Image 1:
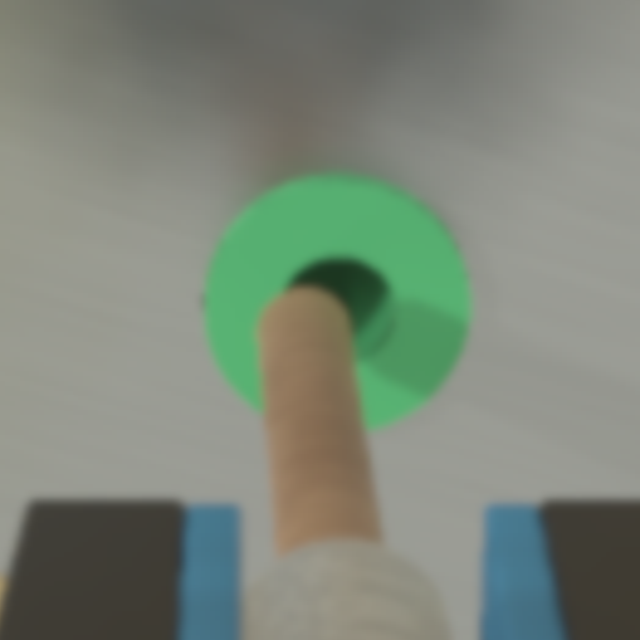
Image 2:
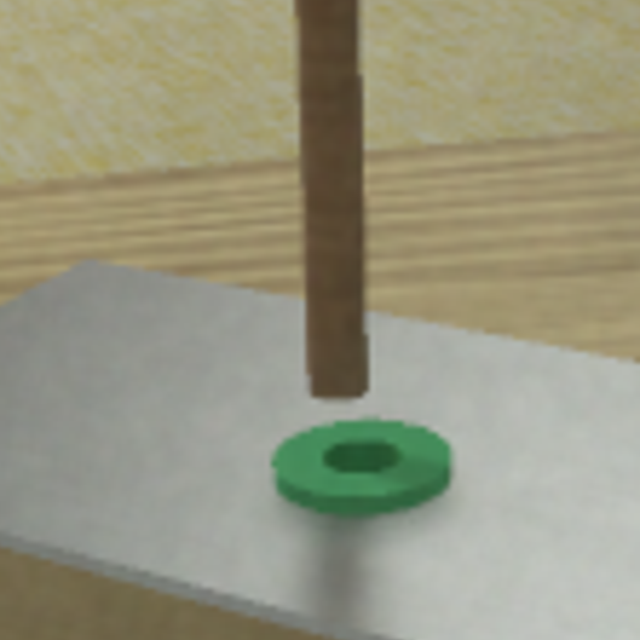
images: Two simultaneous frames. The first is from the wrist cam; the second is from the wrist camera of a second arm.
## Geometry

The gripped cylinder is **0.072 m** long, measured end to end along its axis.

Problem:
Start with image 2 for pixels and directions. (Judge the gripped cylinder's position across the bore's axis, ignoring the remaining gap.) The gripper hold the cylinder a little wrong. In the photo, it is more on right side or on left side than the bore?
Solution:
Left side
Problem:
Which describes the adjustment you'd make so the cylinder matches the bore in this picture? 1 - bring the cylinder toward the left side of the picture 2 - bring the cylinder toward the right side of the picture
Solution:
2
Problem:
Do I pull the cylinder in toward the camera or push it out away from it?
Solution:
Pull it in toward the camera, 2 mm.
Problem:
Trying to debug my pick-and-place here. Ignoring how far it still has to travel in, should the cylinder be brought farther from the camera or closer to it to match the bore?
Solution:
Closer
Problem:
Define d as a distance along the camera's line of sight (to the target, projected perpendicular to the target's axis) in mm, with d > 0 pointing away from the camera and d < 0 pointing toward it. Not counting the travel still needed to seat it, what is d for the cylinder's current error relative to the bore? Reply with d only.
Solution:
2
